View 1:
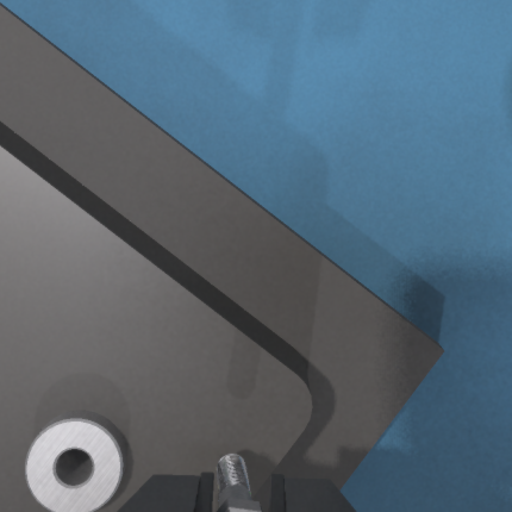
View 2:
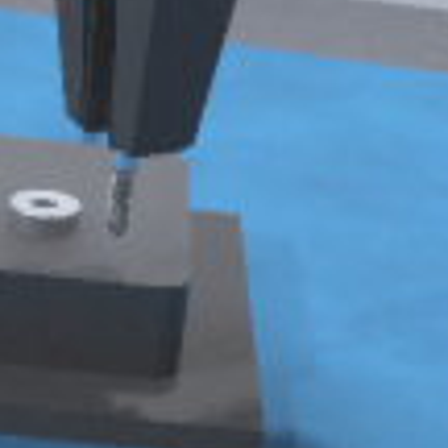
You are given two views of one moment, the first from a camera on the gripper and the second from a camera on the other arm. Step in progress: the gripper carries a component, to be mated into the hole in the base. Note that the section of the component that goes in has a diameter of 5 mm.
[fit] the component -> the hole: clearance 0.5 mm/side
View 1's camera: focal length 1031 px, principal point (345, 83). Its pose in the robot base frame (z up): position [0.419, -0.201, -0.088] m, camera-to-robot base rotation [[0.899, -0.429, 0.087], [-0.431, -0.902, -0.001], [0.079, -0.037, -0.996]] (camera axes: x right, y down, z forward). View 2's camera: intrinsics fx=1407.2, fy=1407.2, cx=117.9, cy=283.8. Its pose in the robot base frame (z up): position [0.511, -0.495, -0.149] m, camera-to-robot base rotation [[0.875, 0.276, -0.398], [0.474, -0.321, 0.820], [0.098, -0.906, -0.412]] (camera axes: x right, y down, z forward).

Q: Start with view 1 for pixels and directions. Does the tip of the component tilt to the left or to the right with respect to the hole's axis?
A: left

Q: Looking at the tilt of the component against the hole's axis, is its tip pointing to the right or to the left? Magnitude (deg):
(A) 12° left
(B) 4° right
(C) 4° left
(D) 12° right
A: C

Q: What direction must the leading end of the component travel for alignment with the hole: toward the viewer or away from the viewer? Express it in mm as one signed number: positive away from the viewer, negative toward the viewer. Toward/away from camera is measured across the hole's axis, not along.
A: +8

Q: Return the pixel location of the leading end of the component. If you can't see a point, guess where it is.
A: (231, 468)

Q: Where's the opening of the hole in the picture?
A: (73, 468)

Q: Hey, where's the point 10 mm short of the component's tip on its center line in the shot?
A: (233, 489)

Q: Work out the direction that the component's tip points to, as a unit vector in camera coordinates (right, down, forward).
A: [-0.15, 0.04, 0.99]

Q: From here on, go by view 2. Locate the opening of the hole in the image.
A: (45, 202)

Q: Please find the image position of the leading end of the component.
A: (115, 230)

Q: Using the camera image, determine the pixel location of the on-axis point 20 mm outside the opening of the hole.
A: (52, 117)

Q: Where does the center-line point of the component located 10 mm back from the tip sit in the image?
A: (122, 187)

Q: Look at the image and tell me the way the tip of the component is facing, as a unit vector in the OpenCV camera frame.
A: [-0.14, 0.88, 0.46]

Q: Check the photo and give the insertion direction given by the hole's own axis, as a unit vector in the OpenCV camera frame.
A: [-0.10, 0.91, 0.41]

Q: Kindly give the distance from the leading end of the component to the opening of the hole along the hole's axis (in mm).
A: 3

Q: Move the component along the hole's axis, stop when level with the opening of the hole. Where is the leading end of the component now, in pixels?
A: (114, 245)

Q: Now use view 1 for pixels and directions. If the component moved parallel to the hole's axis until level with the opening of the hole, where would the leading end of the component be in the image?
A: (232, 461)

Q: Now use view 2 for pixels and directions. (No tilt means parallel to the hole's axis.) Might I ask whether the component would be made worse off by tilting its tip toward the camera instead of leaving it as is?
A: No

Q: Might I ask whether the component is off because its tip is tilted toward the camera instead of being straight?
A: No

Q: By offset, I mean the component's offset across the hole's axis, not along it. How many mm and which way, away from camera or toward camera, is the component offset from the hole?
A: 21 mm toward the camera.

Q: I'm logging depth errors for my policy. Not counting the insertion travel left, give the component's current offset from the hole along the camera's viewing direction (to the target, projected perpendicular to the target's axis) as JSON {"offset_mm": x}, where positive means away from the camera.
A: {"offset_mm": -21}

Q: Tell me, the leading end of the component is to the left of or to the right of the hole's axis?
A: right
